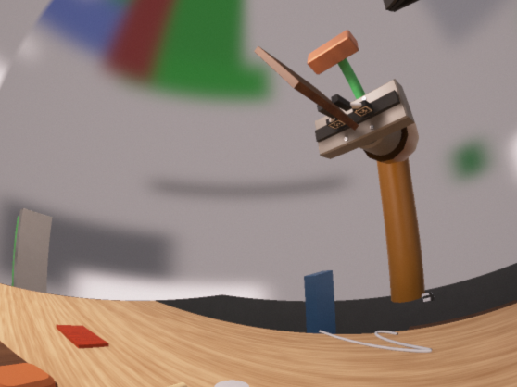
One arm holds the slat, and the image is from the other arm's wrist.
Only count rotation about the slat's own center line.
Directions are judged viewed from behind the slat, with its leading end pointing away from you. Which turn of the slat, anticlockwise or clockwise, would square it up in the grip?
Anticlockwise
